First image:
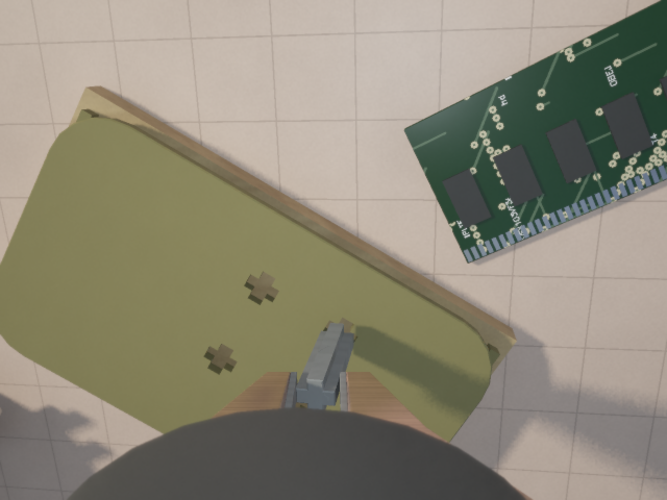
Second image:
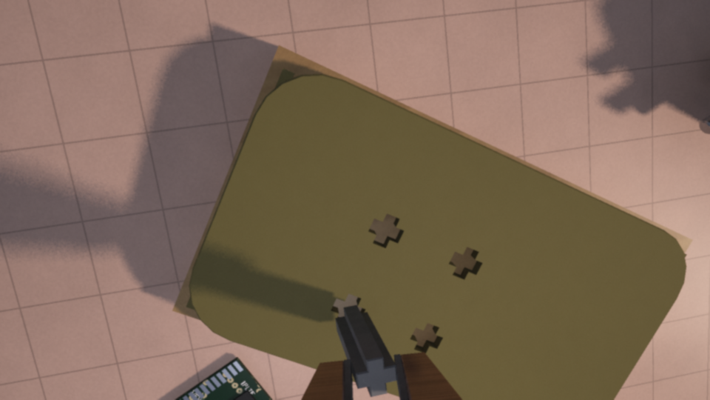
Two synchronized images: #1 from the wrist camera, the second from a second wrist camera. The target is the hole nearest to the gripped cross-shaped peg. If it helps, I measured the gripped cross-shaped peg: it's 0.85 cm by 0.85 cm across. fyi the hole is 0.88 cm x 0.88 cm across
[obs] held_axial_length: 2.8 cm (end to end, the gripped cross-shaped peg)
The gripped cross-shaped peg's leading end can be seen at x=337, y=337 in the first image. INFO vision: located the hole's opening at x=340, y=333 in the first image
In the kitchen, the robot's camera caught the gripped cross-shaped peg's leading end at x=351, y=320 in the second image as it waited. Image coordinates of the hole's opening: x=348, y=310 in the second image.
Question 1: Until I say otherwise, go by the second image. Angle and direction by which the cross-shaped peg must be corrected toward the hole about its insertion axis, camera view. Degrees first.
30° clockwise
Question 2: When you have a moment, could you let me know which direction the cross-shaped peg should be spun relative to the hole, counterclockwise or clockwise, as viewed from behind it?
Clockwise
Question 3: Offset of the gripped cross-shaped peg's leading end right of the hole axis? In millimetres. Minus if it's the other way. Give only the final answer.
+0.3
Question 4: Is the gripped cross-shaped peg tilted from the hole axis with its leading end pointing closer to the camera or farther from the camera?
farther
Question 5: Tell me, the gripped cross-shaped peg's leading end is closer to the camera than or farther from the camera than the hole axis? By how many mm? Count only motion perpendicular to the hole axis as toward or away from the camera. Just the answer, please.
0.9 mm farther
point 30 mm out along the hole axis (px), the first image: x=329, y=388
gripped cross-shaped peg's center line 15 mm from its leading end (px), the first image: x=326, y=366
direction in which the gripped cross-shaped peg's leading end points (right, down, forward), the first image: [0.18, -0.31, 0.94]
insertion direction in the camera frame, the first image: [0.09, -0.25, 0.96]
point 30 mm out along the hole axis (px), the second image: x=362, y=376
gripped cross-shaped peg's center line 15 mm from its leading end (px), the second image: x=363, y=347
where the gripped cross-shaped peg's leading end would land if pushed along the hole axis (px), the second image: x=350, y=312
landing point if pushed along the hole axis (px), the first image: x=338, y=330
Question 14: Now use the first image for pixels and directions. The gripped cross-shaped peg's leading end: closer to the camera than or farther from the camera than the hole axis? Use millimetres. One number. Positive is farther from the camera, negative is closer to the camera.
-0.8
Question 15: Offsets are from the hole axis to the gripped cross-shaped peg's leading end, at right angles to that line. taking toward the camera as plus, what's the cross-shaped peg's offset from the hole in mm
+0.8 mm
